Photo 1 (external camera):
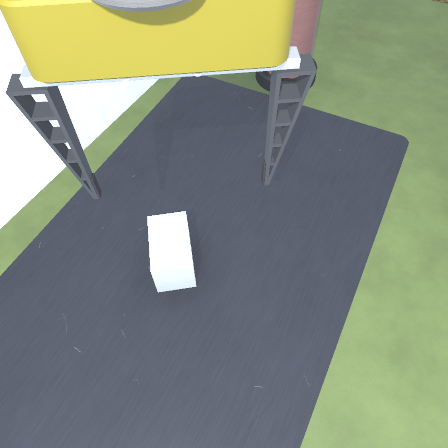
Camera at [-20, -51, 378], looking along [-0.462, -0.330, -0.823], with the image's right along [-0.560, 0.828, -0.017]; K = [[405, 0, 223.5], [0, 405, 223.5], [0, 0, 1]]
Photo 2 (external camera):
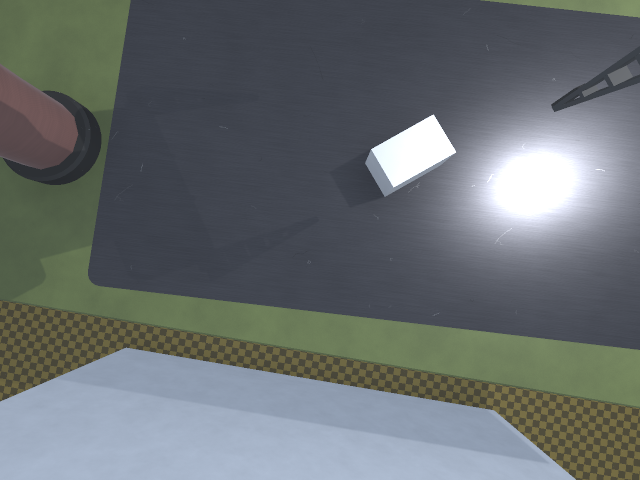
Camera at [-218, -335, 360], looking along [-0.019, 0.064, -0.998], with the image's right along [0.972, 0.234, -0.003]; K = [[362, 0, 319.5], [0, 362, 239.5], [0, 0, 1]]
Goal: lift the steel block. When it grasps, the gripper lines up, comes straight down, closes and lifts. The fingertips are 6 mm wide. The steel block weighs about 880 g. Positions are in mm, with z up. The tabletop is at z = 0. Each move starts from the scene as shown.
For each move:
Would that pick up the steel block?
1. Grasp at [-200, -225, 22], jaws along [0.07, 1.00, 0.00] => No
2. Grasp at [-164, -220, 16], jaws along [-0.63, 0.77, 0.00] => Yes
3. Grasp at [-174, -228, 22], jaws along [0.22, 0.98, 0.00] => No
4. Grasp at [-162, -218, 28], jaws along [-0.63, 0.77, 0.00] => Yes
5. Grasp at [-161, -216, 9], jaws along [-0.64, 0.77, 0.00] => Yes
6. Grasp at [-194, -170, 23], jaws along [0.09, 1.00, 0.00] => No
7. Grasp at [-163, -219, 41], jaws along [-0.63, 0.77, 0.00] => Yes
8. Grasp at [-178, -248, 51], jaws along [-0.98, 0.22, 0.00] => No
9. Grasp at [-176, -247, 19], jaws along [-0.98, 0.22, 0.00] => No
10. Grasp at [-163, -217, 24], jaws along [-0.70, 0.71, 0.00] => Yes
